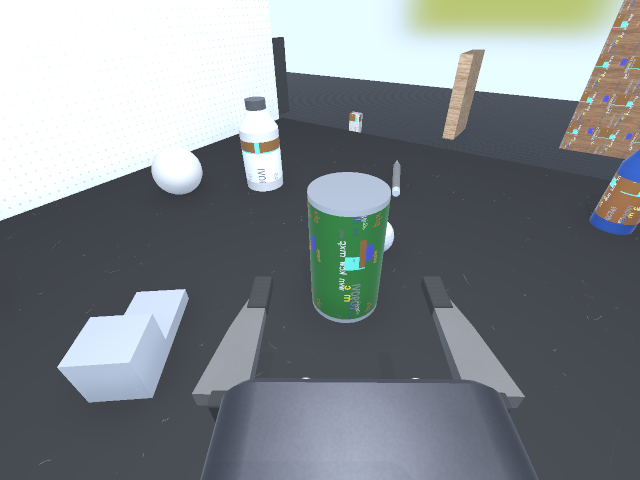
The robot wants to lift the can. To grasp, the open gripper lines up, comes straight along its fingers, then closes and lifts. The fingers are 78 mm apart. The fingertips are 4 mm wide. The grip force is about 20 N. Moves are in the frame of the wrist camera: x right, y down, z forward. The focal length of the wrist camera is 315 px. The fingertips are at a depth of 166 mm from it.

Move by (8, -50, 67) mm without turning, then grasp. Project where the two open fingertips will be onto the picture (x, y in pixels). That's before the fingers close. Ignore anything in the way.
(297, 201) and (403, 201)

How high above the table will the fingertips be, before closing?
123 mm

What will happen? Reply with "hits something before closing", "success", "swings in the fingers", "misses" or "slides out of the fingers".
slides out of the fingers

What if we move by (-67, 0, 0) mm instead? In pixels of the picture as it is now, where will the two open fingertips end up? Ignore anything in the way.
(145, 280) and (292, 280)

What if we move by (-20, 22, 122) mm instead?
(271, 287) and (356, 287)

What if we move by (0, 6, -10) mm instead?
(269, 295) and (428, 295)

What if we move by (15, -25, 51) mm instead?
(305, 235) and (419, 235)
